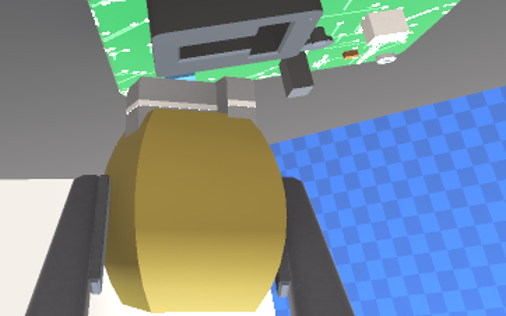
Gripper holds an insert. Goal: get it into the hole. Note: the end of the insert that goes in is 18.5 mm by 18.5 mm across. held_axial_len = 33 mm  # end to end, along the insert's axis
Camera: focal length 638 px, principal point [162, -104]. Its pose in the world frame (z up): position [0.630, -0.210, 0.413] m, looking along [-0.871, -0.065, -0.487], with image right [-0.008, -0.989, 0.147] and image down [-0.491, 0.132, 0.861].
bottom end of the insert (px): [184, 85]
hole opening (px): [232, 47]
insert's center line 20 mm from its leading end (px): [184, 212]
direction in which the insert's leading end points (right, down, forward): [0.01, -0.87, 0.49]
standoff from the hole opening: 5.4 mm

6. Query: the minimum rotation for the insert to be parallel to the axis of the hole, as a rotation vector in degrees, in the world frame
[9, 0, 0]

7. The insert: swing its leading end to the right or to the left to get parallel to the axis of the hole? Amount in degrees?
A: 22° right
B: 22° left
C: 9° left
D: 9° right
C

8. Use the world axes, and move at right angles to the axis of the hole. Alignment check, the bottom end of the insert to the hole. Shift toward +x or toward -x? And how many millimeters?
0.5 mm +x

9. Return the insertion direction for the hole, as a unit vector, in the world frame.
[0.00, 0.00, -1.00]

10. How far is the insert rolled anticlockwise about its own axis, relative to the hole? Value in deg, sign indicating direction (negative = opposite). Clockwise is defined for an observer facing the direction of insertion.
-17

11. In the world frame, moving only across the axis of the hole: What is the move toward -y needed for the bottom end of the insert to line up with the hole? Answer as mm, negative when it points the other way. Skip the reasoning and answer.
9.8

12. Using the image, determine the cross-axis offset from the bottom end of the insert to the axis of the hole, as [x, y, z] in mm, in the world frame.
[0.5, -9.8, 0.0]

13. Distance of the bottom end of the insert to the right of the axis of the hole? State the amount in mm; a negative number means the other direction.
-9.8

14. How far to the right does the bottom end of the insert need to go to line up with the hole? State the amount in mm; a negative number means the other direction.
9.8
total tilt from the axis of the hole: 9°
